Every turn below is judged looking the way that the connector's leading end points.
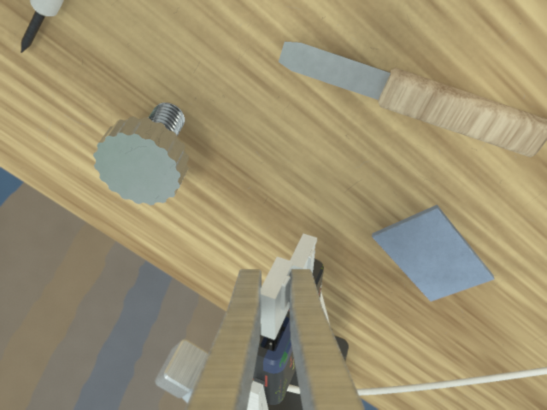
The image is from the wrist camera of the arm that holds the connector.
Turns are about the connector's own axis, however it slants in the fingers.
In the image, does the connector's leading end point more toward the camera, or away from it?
away
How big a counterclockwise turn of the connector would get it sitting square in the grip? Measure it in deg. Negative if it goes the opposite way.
22
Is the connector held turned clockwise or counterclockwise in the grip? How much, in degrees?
22° clockwise
